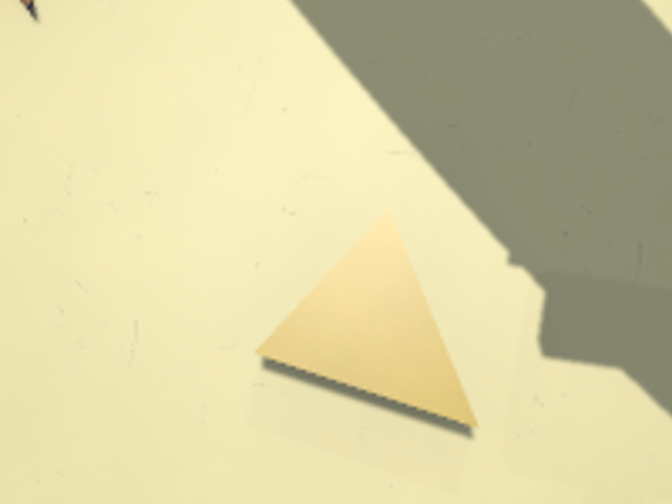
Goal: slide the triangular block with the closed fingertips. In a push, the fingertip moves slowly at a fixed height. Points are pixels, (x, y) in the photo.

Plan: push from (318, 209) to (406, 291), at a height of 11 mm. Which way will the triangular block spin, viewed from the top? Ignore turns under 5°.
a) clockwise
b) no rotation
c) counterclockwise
a
